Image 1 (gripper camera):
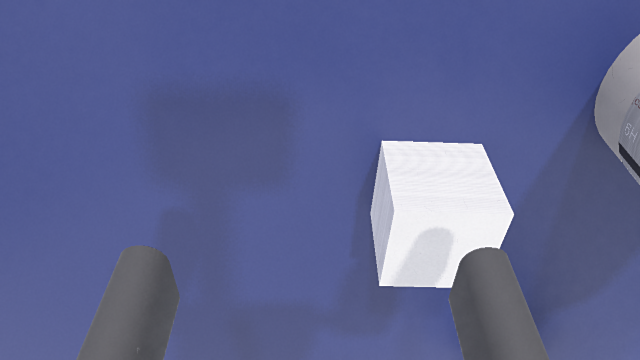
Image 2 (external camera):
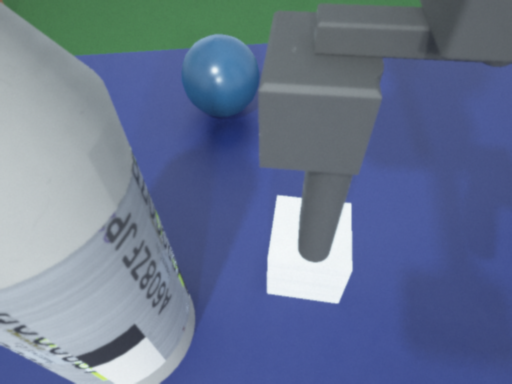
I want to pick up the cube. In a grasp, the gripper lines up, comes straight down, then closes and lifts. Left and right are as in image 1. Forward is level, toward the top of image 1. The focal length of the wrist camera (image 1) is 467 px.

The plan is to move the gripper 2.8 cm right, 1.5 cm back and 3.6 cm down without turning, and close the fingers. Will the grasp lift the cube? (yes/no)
yes

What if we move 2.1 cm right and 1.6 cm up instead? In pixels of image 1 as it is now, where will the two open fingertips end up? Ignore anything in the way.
[261, 340] and [574, 341]

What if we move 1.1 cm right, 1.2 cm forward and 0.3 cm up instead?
[210, 254] and [518, 256]

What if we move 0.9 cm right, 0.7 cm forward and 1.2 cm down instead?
[217, 220] and [484, 221]

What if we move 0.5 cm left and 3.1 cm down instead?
[181, 188] and [409, 190]

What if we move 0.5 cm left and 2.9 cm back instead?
[178, 346] and [415, 346]
